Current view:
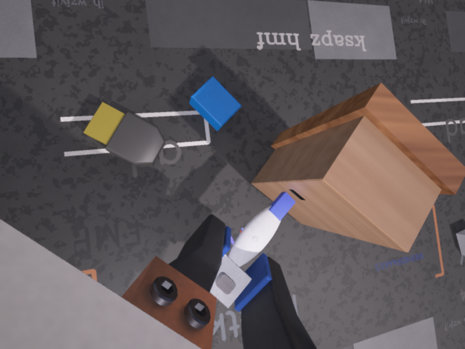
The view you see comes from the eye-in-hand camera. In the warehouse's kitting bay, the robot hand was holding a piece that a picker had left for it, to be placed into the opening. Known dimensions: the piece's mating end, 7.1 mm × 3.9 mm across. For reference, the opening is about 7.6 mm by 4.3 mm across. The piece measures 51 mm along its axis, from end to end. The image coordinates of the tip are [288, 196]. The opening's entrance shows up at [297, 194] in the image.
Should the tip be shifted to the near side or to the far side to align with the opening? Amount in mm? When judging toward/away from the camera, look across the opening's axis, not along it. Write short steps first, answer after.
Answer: Tip at [288, 196], opening at [297, 194]
Gap along the axis ≈ 1.0 mm
Pushed straight in, it lands at [290, 194]
Its miss has a component of 3.7 px to the far side
Scale that way ≈ 0.6 px/mm
Offset = 3.7 / 0.6 = 6.2 mm
Final answer: near side, 6.2 mm
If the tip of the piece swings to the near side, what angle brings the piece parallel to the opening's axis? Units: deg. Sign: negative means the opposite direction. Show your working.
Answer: If it were straight, the piece would be seen about 76° from end-on
It's seen about 73° from end-on
Its rear end leans 76 - 73 = 3° to the near side, so its tip points to the far side
Final answer: 3
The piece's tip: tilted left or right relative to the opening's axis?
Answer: right
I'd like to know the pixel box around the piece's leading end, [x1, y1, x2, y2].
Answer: [281, 191, 296, 202]
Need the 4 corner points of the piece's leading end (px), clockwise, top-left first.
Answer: [281, 191], [285, 191], [296, 202], [292, 201]
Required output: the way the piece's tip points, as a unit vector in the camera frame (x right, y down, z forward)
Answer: [0.67, -0.71, 0.21]
